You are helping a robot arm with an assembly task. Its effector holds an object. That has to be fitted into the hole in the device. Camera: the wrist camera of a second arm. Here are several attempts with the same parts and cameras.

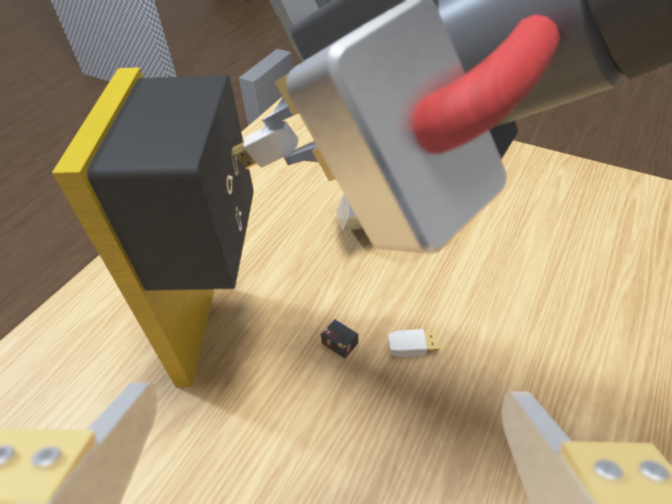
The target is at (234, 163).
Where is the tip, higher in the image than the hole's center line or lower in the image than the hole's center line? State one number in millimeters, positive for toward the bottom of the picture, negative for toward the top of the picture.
-2.0
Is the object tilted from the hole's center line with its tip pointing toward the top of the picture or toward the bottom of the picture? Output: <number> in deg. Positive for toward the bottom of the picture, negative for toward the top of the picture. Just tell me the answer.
22
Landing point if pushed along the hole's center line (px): (234, 159)
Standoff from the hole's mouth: 3.3 mm

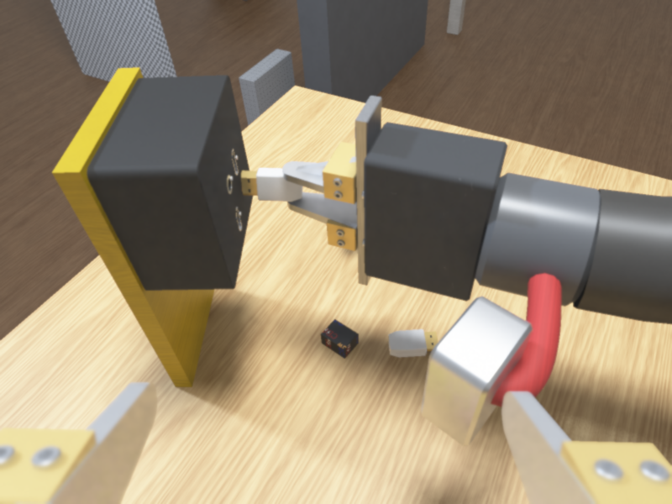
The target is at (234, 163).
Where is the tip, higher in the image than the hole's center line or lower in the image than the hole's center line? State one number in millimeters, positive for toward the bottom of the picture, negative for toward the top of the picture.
11.2
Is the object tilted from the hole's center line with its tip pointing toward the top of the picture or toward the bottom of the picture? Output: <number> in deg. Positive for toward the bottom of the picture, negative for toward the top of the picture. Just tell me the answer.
-3
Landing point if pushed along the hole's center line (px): (238, 183)
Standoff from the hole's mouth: 1.9 mm

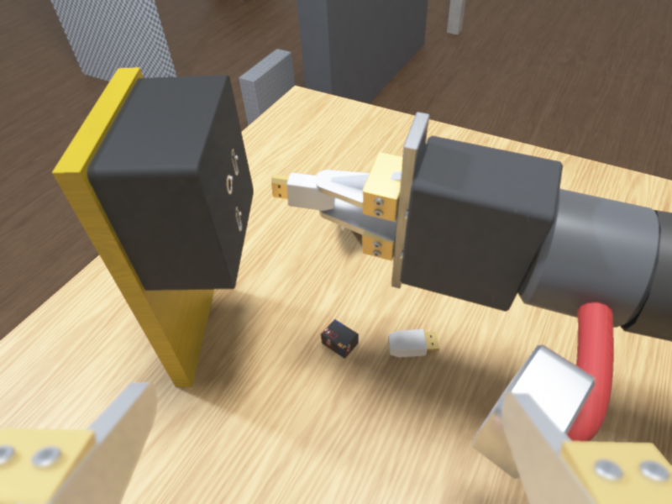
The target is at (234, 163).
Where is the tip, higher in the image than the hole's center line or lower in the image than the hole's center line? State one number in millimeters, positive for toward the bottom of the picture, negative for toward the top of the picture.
13.3
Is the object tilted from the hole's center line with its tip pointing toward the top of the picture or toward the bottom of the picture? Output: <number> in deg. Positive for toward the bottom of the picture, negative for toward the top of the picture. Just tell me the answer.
-9
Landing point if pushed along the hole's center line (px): (233, 188)
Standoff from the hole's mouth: 21.2 mm

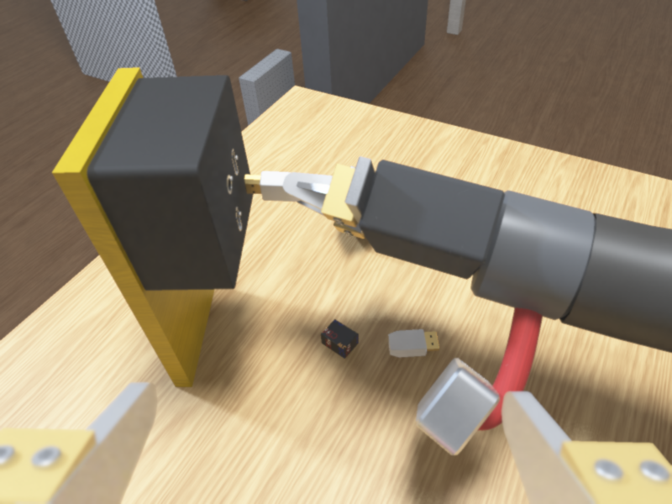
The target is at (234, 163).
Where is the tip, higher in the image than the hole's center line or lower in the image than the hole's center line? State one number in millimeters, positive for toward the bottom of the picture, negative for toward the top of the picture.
12.2
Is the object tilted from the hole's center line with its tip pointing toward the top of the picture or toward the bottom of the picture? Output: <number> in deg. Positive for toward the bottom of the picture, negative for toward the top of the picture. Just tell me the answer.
-4
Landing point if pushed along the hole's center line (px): (240, 185)
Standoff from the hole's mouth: 3.5 mm

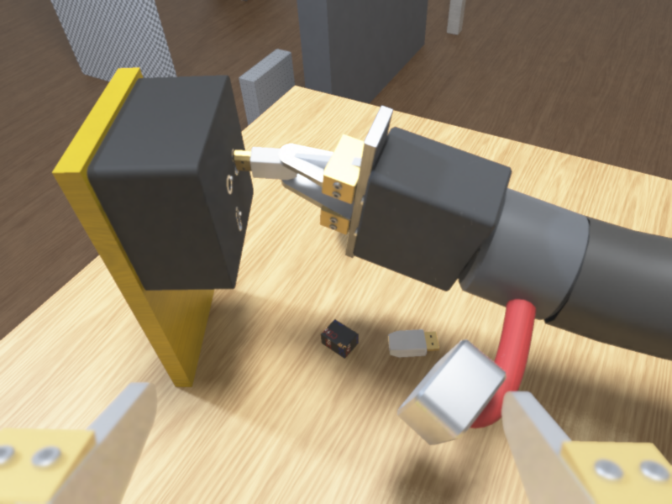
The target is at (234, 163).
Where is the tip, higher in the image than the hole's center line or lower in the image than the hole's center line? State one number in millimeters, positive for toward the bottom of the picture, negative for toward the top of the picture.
-0.9
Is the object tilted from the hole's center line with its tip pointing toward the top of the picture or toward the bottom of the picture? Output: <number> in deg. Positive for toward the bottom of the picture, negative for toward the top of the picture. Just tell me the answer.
-5
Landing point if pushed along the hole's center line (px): (234, 161)
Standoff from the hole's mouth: 0.9 mm

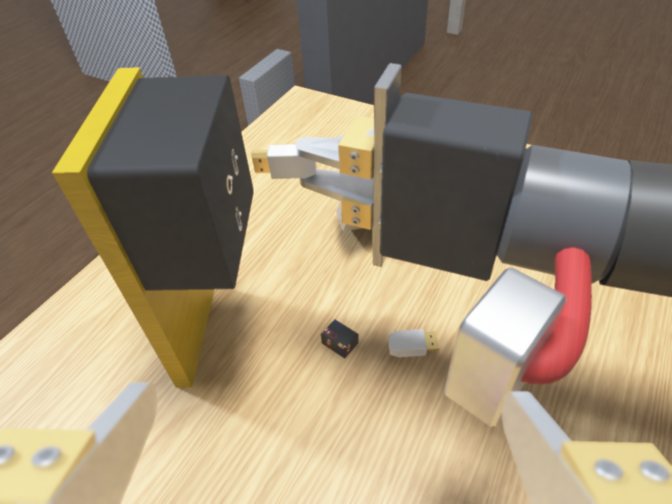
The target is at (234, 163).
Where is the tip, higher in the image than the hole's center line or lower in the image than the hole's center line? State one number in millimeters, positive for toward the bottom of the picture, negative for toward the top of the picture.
0.0
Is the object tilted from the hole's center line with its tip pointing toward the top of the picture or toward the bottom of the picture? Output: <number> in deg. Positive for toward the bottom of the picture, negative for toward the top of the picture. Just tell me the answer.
0
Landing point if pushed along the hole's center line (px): (234, 163)
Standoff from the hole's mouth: 10.4 mm

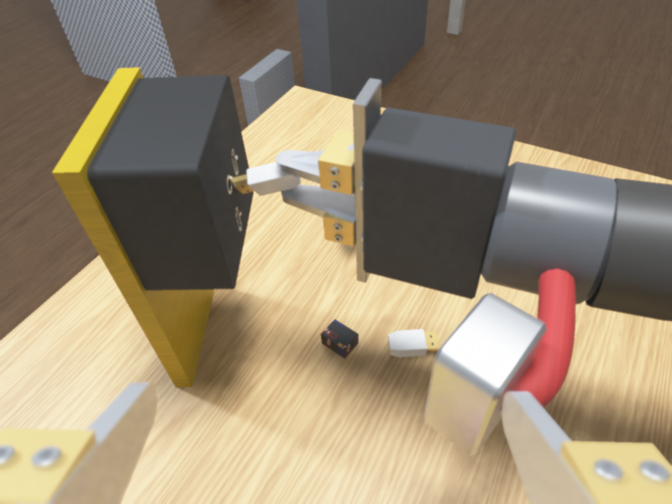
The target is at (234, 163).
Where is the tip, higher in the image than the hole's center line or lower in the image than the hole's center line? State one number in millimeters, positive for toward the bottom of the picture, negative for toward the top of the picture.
12.5
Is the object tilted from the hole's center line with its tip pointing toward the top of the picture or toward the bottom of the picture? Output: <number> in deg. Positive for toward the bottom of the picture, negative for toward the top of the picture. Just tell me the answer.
11
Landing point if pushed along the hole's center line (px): (234, 186)
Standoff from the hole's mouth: 1.9 mm

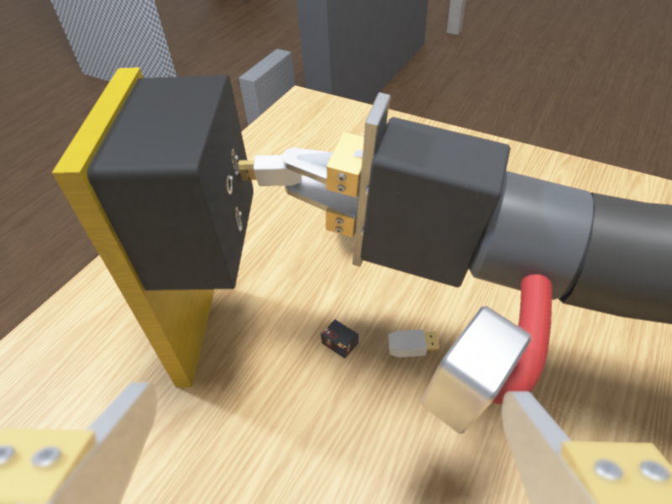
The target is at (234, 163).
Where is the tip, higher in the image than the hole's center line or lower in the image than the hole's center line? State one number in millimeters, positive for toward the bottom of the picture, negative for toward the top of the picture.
4.7
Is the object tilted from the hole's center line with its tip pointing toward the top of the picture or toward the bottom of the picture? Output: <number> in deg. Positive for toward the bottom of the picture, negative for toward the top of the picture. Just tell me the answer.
0
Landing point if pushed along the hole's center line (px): (238, 172)
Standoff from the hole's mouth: 1.5 mm
